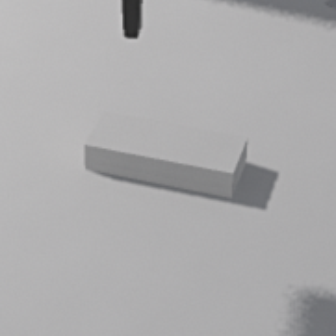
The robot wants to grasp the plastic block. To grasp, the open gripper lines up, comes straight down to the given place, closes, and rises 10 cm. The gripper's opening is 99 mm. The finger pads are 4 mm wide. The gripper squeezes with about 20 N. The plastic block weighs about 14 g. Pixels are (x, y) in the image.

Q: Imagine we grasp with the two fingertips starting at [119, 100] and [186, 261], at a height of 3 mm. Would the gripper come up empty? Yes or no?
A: No
